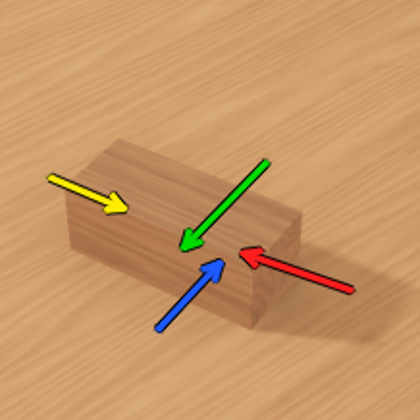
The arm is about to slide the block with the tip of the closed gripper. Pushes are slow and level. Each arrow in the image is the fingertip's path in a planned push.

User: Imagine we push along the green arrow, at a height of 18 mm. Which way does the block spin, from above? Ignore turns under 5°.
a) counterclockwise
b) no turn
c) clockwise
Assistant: c
